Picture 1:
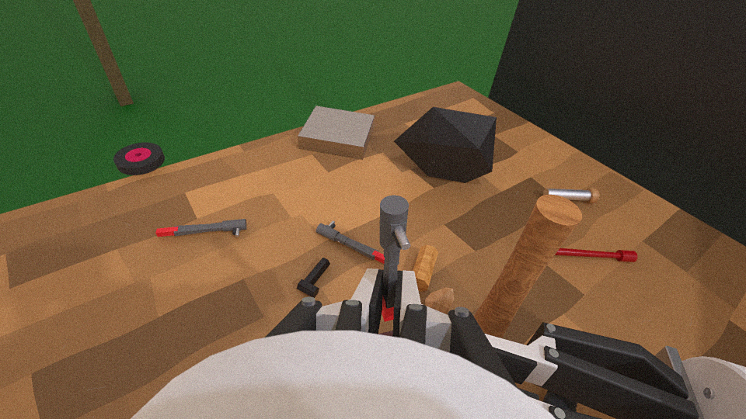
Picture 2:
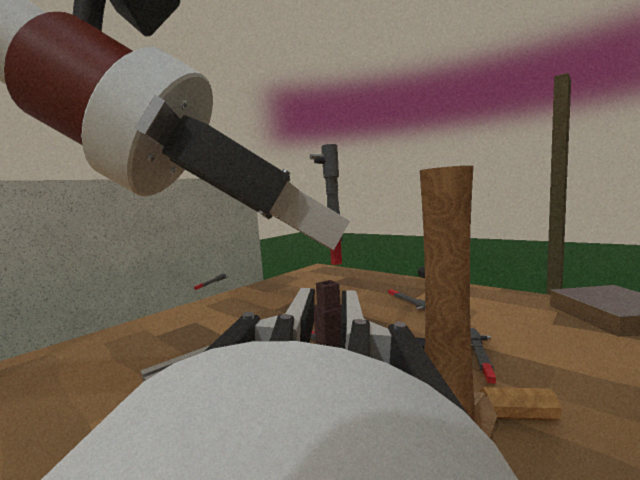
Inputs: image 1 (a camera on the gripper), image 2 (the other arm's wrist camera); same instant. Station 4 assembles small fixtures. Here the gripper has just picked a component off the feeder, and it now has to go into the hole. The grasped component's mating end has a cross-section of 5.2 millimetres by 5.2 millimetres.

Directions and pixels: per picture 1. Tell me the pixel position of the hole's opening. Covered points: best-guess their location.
(391, 341)
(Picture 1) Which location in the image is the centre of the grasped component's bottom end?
(387, 316)
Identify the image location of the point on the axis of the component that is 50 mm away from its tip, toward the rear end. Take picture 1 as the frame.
(391, 250)
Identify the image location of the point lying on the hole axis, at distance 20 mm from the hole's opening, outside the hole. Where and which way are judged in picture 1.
(396, 321)
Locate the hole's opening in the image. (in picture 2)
(327, 282)
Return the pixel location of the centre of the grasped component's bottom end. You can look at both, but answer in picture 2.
(336, 264)
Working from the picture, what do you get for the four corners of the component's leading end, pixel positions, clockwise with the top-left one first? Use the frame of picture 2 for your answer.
(331, 264), (338, 263), (342, 264), (335, 265)
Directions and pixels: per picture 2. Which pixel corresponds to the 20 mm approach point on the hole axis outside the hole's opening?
(325, 252)
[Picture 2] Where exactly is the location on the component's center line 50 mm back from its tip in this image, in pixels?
(331, 185)
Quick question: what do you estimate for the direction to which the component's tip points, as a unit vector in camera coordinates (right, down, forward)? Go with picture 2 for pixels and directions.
[0.07, 1.00, 0.06]
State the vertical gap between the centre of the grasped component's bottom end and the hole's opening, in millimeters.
11 mm
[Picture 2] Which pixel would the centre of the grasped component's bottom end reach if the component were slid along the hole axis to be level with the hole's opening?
(337, 280)
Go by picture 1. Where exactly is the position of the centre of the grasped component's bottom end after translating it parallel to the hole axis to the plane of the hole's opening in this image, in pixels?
(385, 326)
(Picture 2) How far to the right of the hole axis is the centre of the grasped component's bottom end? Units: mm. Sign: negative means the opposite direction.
7
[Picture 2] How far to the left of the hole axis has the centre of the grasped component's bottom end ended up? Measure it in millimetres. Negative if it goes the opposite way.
-7
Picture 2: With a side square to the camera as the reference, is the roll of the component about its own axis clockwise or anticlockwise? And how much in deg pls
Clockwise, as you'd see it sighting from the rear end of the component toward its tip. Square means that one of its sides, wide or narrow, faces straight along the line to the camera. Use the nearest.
Hard to tell from this view: probably between 18 degrees clockwise and 39 degrees anticlockwise. I'd look again from closer, or from another side.
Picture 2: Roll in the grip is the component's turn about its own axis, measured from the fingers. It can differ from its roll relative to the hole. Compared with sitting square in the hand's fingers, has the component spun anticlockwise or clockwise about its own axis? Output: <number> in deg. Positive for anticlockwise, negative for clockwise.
21
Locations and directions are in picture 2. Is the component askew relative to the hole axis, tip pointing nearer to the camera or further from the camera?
nearer
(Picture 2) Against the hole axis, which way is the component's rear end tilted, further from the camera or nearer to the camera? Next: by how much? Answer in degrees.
further, 4 degrees
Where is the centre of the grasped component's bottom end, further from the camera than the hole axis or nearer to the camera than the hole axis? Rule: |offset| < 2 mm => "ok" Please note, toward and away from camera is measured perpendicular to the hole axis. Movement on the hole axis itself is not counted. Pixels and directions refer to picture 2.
further
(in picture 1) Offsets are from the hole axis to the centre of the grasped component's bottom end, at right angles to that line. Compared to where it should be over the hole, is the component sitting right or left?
left
